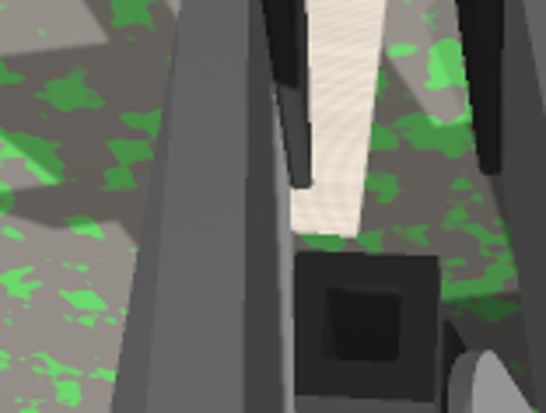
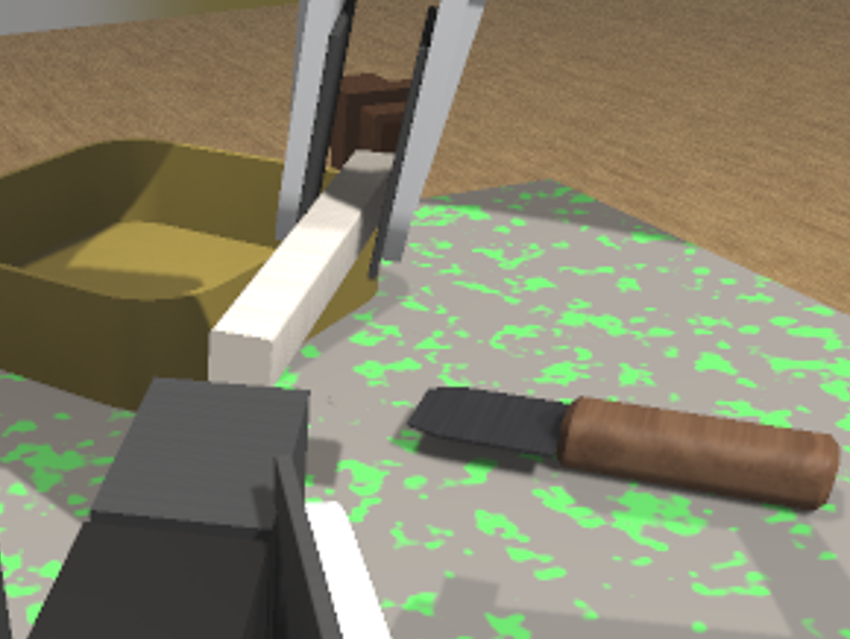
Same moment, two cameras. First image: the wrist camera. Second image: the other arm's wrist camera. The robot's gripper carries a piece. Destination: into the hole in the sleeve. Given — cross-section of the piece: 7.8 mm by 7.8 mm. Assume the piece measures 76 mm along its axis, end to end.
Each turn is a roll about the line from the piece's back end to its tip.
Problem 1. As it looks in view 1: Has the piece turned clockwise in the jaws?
yes
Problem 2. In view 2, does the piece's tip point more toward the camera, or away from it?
toward
